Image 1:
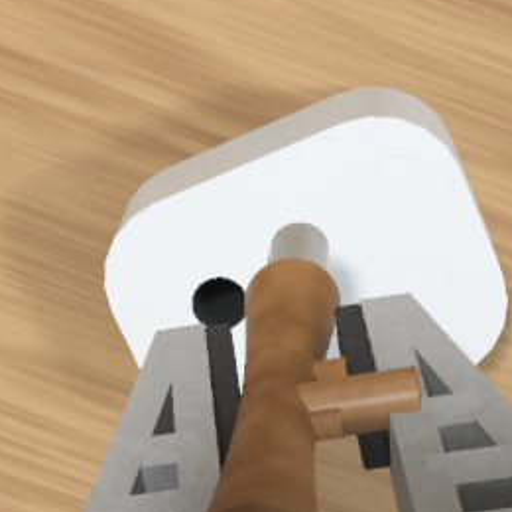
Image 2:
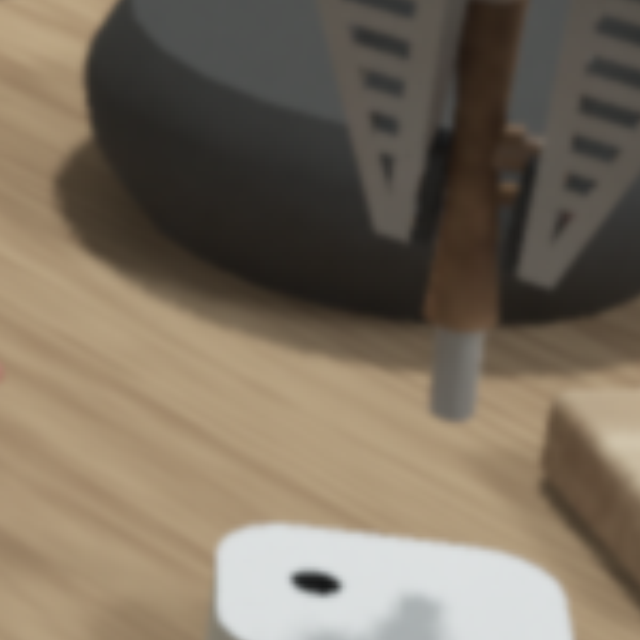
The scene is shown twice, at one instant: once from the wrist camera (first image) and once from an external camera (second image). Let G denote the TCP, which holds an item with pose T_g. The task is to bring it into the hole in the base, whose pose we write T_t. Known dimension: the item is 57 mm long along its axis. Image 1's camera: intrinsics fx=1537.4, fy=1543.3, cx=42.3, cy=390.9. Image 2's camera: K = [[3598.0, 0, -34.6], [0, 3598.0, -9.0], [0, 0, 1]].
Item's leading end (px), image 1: (299, 248)
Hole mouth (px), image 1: (219, 304)
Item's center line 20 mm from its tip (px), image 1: (288, 332)
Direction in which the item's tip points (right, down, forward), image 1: [0.20, -0.46, 0.87]
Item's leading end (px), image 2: (451, 411)
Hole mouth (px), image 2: (316, 582)
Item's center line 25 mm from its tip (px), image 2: (469, 230)
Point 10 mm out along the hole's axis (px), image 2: (327, 511)
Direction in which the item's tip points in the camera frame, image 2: [-0.03, 0.92, 0.38]
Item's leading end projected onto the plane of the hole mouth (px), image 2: (426, 562)
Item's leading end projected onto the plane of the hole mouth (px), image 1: (302, 190)
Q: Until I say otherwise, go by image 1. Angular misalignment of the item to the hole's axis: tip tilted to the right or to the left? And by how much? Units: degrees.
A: Right, 2°
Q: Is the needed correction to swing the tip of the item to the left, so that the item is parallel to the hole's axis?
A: Yes
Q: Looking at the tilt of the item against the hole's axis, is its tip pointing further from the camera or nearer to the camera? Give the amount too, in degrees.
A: Nearer, 5°
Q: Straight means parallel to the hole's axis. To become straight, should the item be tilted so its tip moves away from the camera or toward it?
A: It should be tilted so its tip moves away from the camera.
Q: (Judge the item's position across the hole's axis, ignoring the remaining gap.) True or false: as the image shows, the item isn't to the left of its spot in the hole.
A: True
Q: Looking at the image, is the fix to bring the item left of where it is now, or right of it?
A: The fix is to bring it left.
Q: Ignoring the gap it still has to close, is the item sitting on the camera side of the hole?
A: Yes
